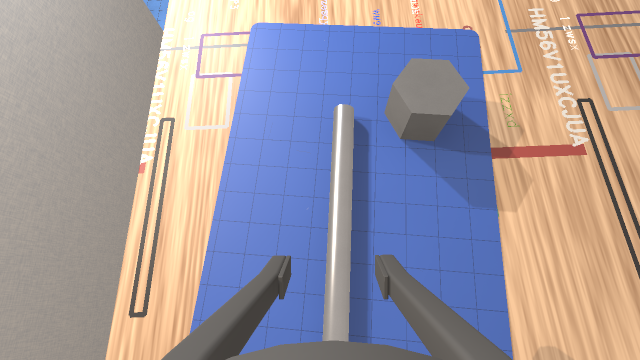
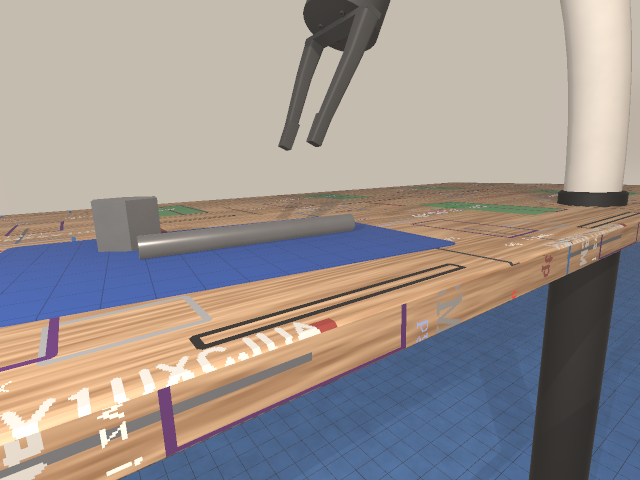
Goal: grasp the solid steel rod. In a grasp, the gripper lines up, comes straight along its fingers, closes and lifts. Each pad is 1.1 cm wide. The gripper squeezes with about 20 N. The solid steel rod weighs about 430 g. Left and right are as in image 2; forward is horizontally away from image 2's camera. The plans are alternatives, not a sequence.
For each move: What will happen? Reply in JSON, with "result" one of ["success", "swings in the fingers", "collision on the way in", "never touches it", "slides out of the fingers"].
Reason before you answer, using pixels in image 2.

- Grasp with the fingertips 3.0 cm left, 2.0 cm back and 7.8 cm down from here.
Open fingertips: [257, 229] and [278, 236]
Their height above the table: 1.0 cm
Way in: clear.
The fingers overlap it by 1.2 cm from their tips.
Width at the pads: 1.8 cm
Once gripped, the pads press on it about 5° from head-on.
Weight: about 430 g
Center of mass: [260, 233]
The pads can hold that.
Answer: {"result": "success"}

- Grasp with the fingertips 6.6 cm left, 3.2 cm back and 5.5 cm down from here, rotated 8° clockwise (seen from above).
Open fingertips: [219, 208] and [228, 212]
Their height above the table: 3.3 cm
Way in: clear.
Between the pads: nothing. They close 1.4 cm short of it.
Answer: {"result": "never touches it"}

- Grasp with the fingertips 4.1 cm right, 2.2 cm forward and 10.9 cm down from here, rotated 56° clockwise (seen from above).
Open fingertips: [335, 257] and [348, 248]
Their height above the table: -2.1 cm
Way in: a finger hits the table at [362, 229].
Answer: {"result": "collision on the way in"}

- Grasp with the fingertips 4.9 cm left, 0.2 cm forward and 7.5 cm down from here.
Open fingertips: [243, 224] and [260, 229]
Their height above the table: 1.2 cm
Way in: a finger hits the solid steel rod at [269, 222].
Answer: {"result": "collision on the way in"}

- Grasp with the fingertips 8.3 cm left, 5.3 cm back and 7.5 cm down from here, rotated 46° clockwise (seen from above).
Open fingertips: [182, 243] and [211, 233]
Their height above the table: 1.3 cm
Way in: a finger hits the solid steel rod at [218, 227].
Answer: {"result": "collision on the way in"}

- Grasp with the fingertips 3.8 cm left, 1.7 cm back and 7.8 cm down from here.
Open fingertips: [250, 229] and [269, 235]
Their height above the table: 1.0 cm
Way in: clear.
The fingers overlap it by 1.2 cm from their tips.
Width at the pads: 1.8 cm
Once gripped, the pads press on it about 5° from head-on.
Weight: about 430 g
Center of mass: [260, 233]
The pads can hold that.
Answer: {"result": "success"}

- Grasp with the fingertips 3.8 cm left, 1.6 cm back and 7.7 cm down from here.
Open fingertips: [250, 228] and [269, 235]
Their height above the table: 1.0 cm
Way in: clear.
The fingers overlap it by 1.1 cm from their tips.
Width at the pads: 1.8 cm
Once gripped, the pads press on it about 5° from head-on.
Weight: about 430 g
Center of mass: [260, 233]
The pads can hold that.
Answer: {"result": "success"}

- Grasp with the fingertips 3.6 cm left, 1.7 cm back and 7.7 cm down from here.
Open fingertips: [252, 228] and [271, 234]
Their height above the table: 1.1 cm
Way in: clear.
The fingers overlap it by 1.1 cm from their tips.
Width at the pads: 1.8 cm
Once gripped, the pads press on it about 5° from head-on.
Weight: about 430 g
Center of mass: [260, 233]
The pads can hold that.
Answer: {"result": "success"}
